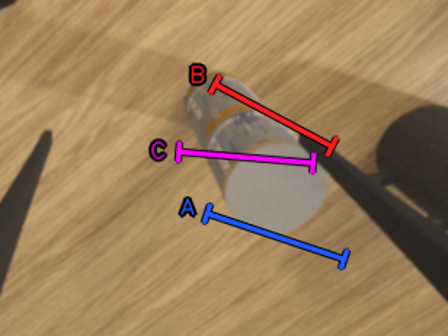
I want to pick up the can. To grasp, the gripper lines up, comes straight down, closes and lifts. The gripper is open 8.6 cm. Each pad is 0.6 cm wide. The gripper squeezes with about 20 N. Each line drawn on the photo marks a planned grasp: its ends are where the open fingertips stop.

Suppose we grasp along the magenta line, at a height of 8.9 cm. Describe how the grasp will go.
It's held firmly, and lifts cleanly.
